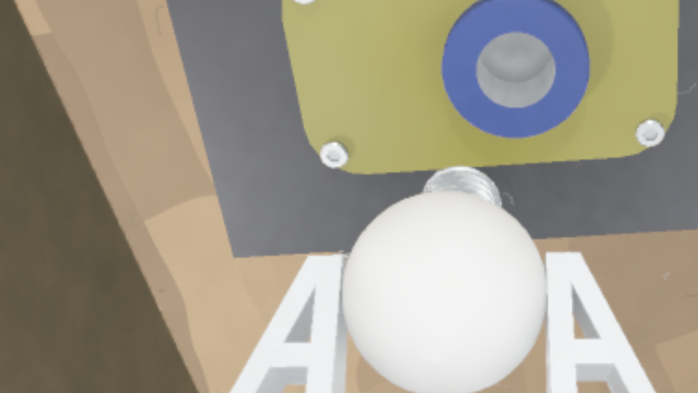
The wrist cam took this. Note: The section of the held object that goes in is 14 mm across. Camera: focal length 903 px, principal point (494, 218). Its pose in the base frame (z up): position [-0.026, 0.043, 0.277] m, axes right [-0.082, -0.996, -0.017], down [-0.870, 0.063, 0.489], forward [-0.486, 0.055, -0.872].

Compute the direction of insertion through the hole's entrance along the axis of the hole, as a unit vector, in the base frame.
[0.00, 0.00, -1.00]
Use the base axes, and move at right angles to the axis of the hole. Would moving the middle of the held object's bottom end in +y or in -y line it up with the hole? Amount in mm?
10 mm -y
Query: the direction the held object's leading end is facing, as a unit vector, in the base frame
[-0.08, -0.02, -1.00]
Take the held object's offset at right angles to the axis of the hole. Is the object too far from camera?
Yes
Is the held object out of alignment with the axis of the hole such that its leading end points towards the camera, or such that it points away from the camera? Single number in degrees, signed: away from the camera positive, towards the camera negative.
4
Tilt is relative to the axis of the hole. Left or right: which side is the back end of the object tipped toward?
Left
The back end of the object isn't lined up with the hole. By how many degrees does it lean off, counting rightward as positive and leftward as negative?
-2°
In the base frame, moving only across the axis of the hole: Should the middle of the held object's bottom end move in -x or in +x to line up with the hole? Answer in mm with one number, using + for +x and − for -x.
11
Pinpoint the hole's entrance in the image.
(515, 70)
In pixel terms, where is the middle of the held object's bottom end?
(461, 202)
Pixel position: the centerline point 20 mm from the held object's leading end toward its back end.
(451, 256)
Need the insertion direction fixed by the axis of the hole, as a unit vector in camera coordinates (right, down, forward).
[0.02, -0.49, 0.87]
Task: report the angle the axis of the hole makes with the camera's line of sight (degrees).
20
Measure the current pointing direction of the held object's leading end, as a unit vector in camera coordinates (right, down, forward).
[0.04, -0.42, 0.91]
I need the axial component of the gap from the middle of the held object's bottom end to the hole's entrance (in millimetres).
33
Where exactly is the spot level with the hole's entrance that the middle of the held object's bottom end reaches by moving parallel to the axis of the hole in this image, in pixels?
(469, 125)
